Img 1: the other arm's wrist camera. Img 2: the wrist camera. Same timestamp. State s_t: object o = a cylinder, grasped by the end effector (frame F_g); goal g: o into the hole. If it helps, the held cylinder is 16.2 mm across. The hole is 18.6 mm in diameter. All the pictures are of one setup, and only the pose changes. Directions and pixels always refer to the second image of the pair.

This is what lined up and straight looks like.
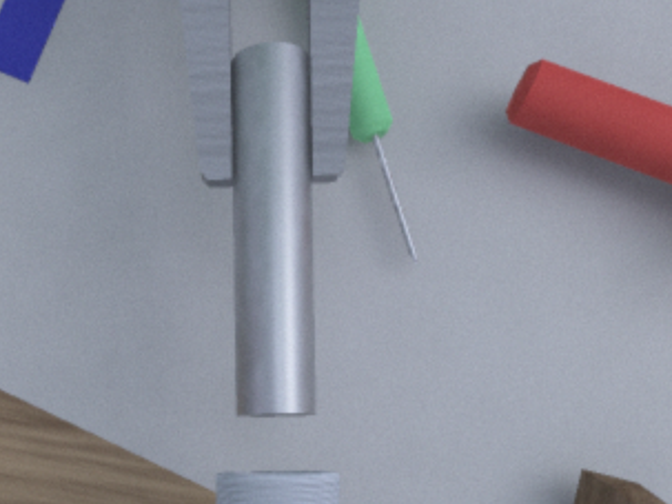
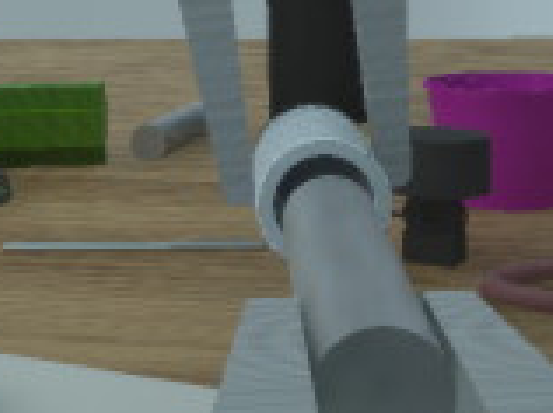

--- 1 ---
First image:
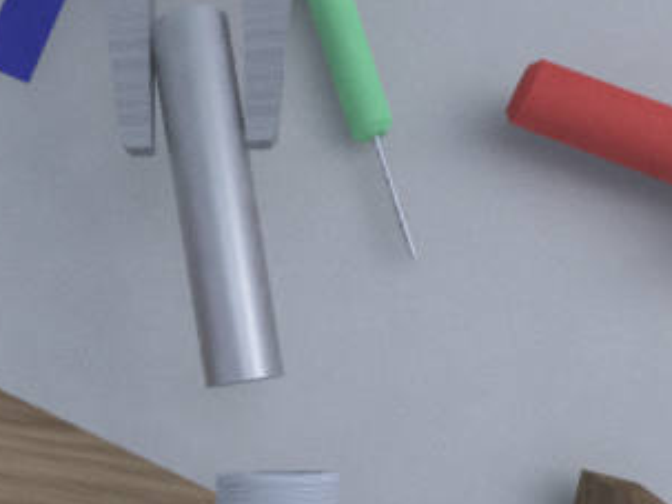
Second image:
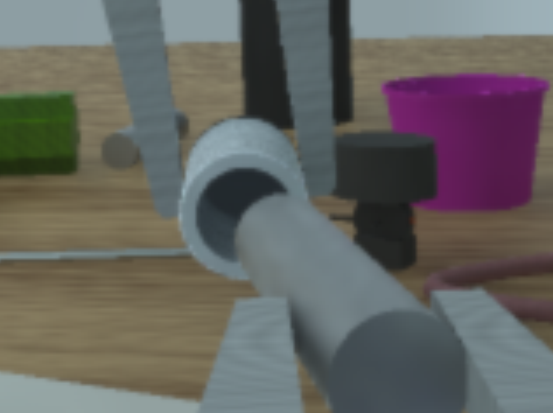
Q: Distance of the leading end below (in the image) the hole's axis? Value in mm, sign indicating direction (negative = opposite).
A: -1
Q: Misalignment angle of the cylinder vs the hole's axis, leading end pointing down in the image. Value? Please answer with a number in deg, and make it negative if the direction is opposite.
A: +4
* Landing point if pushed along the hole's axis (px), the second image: (277, 213)
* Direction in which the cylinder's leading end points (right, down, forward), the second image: [-0.13, -0.05, 0.99]

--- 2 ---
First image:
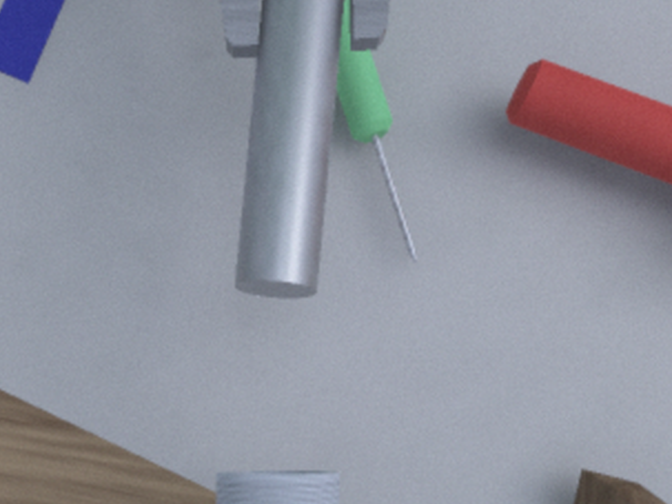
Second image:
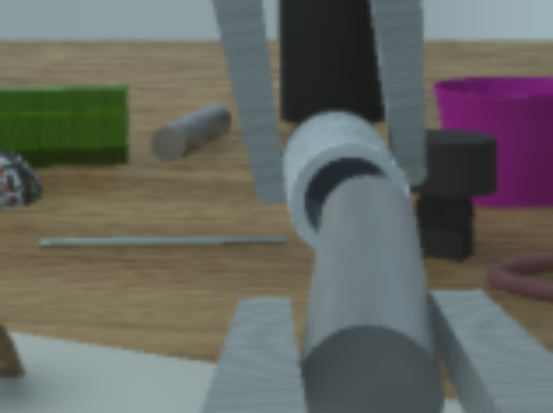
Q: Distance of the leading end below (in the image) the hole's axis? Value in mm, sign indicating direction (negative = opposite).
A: -6
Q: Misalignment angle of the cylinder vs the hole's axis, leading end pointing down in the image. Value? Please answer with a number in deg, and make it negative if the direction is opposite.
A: 0
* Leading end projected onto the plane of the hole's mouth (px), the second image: (347, 174)
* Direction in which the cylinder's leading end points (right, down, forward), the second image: [0.12, -0.11, 0.99]
